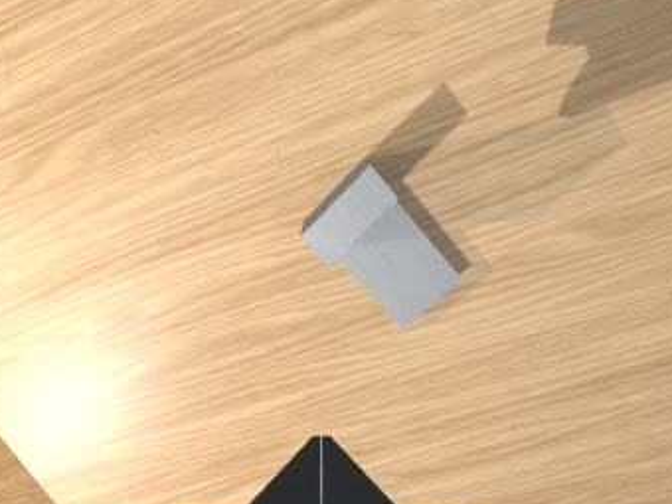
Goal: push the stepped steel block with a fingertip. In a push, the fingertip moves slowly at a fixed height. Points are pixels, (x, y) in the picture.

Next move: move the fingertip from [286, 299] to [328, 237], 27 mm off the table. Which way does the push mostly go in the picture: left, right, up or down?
up

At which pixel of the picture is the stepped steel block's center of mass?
[366, 232]

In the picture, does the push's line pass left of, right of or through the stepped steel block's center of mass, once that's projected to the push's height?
Left of it

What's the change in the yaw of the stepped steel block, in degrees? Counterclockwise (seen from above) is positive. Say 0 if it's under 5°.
-18
